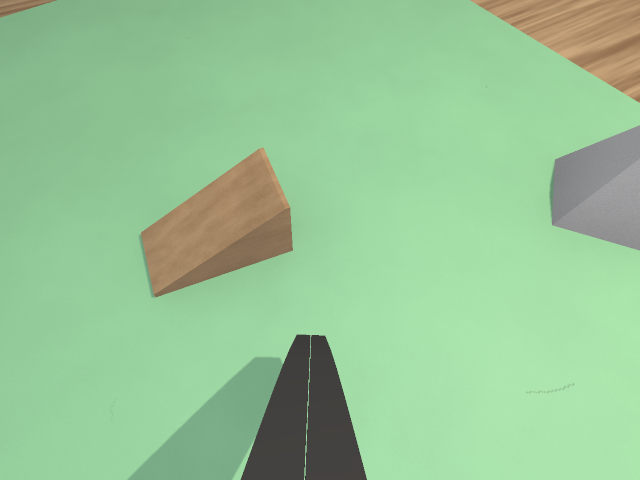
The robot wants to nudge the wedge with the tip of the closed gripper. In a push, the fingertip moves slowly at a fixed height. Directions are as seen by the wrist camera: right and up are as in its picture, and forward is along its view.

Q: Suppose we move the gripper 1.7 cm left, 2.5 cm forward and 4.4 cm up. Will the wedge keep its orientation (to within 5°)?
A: No
